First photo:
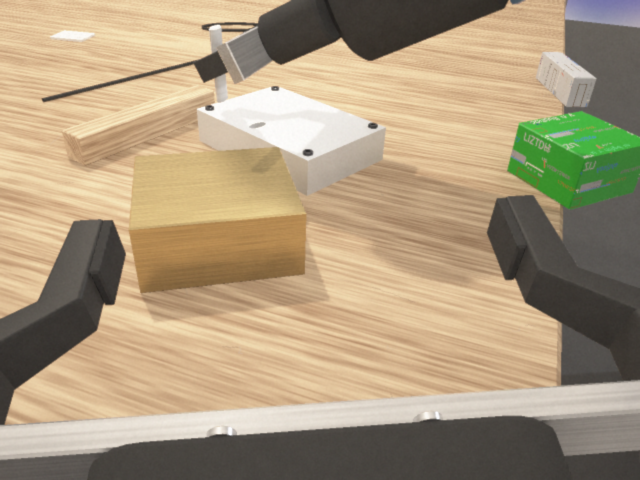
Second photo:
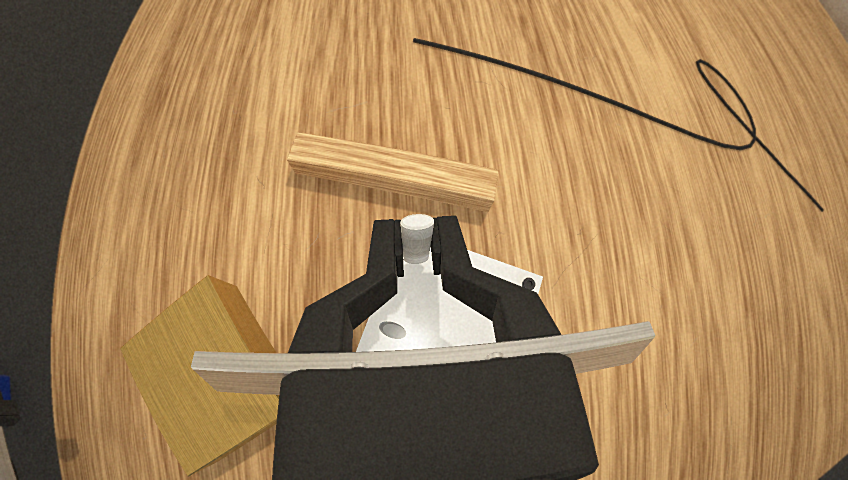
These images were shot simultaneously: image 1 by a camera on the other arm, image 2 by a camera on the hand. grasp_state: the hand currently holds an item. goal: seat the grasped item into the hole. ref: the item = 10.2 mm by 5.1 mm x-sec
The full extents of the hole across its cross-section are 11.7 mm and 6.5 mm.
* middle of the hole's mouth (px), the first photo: (257,125)
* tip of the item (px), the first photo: (222,100)
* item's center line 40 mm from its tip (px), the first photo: (215,30)
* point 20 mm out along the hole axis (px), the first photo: (256,90)
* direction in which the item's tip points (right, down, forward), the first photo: [0.00, 0.84, 0.54]
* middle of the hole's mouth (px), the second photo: (392,330)
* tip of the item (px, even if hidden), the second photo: (416,258)
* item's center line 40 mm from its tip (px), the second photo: (417,223)
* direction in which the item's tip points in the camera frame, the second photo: [-0.03, 0.32, 0.95]
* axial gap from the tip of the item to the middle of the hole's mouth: 6 mm
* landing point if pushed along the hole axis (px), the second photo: (416,261)
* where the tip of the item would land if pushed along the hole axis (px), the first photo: (223,110)
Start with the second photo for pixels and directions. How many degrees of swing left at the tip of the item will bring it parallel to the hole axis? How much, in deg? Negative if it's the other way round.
0
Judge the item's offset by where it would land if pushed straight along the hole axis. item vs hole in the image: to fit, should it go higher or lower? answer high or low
low
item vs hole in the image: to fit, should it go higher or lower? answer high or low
low
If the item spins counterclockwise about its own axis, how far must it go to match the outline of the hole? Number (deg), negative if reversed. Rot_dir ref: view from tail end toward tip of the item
-24
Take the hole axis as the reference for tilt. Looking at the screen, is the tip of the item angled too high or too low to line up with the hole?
Too low
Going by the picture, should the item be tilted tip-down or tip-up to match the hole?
tip-up
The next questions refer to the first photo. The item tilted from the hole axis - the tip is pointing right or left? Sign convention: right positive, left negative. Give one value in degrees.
2
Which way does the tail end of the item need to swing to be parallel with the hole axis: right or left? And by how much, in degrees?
right, 2°
